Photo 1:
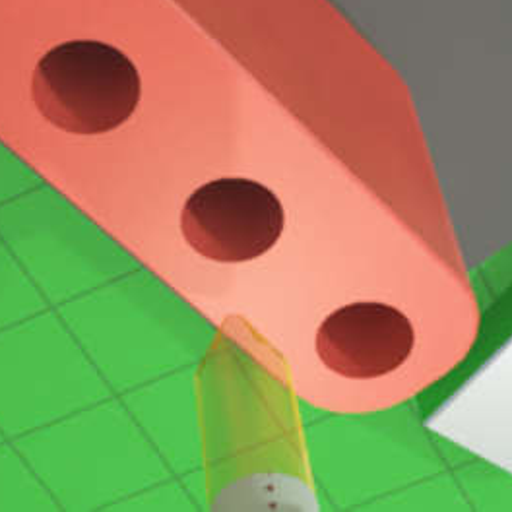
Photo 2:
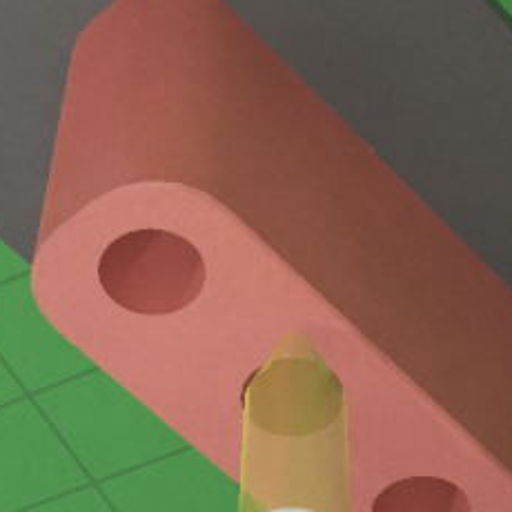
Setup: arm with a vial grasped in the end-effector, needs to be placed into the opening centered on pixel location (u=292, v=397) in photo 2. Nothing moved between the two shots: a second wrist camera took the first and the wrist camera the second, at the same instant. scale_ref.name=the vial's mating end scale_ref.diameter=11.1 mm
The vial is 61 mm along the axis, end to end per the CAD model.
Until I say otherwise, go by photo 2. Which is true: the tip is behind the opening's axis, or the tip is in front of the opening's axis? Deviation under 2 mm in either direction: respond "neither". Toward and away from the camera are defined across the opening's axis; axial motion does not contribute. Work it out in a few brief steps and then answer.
Photo 2: tip at (295, 341), opening at (292, 397)
Photo 1: tip at (234, 322), opening at (232, 220)
Let g be the gap along the axis, d the offset away from photo 2's camera, and s the offset to the right in photo 2
s ≈ 0.9 mm
In photo 2 it looks -6.3 mm out along the axis: 0.68 g + 0.73 d = -6.3
In photo 1 it looks 12.2 mm out along the axis: 0.59 g - 0.81 d + 0.01 s = 12.2
Solving: g = 3.9 mm, d = -12.2 mm
Answer: in front
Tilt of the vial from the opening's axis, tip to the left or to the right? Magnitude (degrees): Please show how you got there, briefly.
Tip at (295, 341)
20 mm back along its center line: (294, 471)
If it were straight, that would be at (305, 470)
The difference has a component of 10.6 px to the left
At about 9.68 px/mm, that's 10.6 / 9.68 = 1.1 mm
Its tail end leans asin(1.1 / 20) = 3° that way, so its tip points to the right
Answer: right, 3°
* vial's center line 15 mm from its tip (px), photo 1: (247, 409)
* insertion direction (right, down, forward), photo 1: [0.00, -0.44, 0.90]
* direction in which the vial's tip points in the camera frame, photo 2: [0.09, -0.46, 0.88]
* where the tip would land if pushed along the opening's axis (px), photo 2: (294, 318)
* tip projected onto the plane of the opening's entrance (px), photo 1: (232, 301)
